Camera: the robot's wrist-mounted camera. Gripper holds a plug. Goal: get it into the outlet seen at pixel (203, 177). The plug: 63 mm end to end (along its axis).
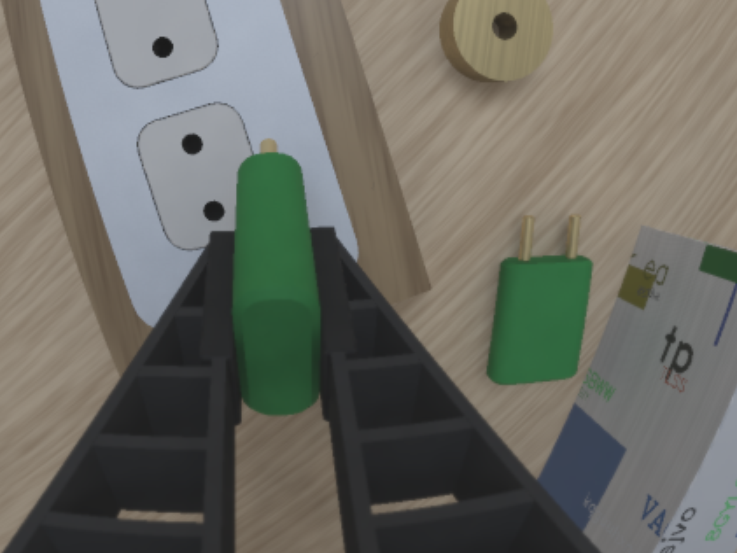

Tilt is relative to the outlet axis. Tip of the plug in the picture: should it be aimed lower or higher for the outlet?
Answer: lower
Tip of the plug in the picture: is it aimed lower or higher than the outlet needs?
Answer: higher
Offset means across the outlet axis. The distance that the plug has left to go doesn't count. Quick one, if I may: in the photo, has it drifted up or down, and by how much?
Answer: Up, 1.1 mm
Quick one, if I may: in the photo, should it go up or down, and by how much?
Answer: Down, 1.1 mm
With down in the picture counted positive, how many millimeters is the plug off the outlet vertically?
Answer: -1.1 mm
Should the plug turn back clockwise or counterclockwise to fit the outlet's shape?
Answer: counterclockwise
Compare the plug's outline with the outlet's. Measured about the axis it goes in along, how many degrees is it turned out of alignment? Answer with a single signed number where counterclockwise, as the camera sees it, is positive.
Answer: -15 degrees
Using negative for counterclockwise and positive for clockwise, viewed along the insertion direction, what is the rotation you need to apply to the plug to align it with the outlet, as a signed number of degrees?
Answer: -15°
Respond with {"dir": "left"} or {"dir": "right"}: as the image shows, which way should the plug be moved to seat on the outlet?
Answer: {"dir": "left"}
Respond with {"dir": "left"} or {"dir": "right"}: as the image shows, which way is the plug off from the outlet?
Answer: {"dir": "right"}
